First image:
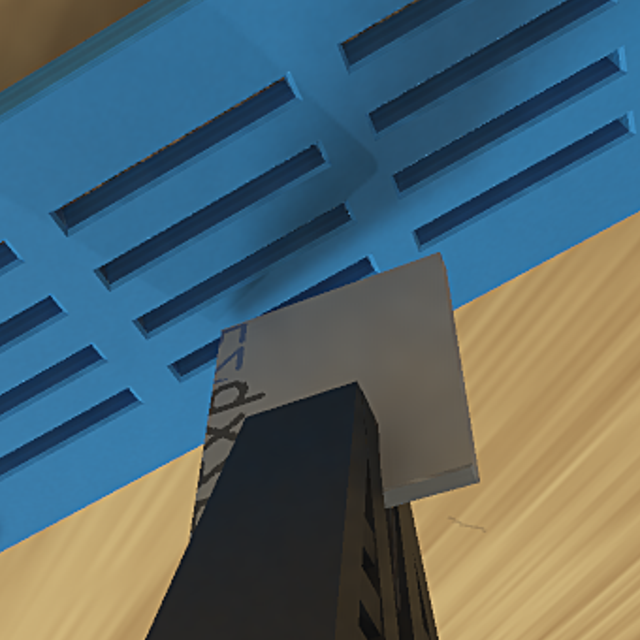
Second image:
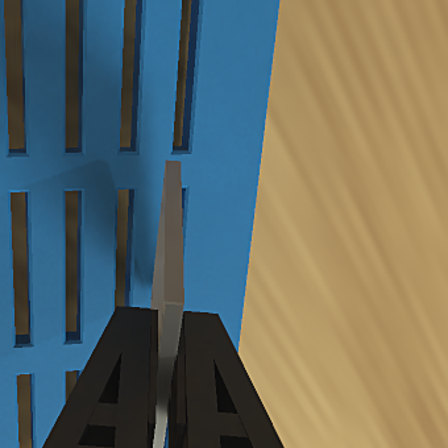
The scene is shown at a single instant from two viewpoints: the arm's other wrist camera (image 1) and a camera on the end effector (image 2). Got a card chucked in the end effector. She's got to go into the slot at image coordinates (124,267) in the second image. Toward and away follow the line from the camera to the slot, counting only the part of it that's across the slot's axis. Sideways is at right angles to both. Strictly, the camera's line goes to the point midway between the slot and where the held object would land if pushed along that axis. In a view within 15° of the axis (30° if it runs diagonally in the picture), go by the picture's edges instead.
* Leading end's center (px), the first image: (330,299)
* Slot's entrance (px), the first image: (244,272)
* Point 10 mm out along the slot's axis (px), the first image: (272,333)
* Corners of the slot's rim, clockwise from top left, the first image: (137,321), (345,204), (353,222), (148,335)
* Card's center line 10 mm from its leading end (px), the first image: (329,355)
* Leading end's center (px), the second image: (164,235)
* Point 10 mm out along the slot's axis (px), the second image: (139,291)
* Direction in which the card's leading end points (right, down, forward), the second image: [0.07, -0.65, 0.76]
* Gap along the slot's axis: 4.6 mm
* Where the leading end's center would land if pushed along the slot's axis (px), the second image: (156,226)
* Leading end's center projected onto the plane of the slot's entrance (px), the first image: (316,272)
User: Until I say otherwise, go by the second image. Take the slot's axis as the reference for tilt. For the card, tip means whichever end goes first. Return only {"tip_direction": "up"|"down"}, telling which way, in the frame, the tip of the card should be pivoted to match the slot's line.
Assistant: {"tip_direction": "down"}
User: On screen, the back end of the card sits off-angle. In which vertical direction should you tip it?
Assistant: Up
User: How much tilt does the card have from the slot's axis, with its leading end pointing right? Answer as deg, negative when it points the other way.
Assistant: 15
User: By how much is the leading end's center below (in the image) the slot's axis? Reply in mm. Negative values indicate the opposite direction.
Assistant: -6.4
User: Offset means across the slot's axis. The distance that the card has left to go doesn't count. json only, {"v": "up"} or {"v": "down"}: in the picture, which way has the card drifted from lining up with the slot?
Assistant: {"v": "up"}
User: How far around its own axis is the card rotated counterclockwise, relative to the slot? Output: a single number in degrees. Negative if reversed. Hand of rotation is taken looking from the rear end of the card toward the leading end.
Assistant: 0
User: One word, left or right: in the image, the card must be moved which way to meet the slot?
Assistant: left
